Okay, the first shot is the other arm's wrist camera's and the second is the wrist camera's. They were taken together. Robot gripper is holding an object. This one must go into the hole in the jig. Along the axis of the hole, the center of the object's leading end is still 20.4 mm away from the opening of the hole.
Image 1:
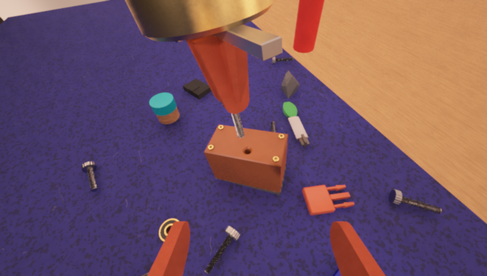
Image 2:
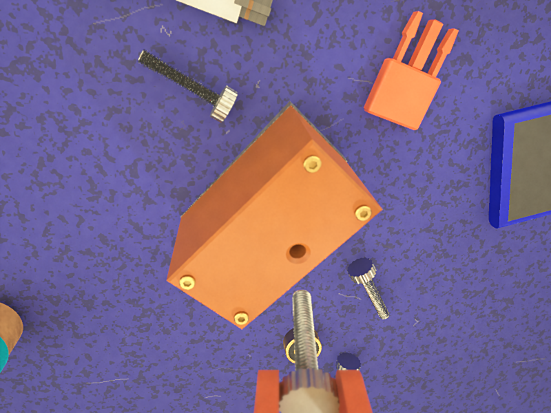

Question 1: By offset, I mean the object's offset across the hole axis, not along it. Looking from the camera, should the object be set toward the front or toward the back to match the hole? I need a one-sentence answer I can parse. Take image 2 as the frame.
It should be set toward the front.
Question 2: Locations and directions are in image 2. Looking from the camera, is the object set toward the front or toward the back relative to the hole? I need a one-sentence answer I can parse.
It is set toward the back.
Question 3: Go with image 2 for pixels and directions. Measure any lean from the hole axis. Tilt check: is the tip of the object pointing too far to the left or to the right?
right
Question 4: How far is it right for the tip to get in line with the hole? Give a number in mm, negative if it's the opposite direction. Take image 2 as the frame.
3
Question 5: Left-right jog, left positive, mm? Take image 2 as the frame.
-3 mm
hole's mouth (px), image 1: [247, 150]
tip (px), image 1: [241, 135]
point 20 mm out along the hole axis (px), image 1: [245, 136]
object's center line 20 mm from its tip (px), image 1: [236, 117]
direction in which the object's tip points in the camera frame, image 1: [0.19, 0.71, 0.68]
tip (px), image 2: [301, 296]
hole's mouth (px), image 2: [298, 253]
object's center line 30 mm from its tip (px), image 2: [307, 376]
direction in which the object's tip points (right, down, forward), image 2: [0.01, -0.47, 0.88]
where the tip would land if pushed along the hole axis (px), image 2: [292, 259]
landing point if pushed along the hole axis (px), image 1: [244, 150]
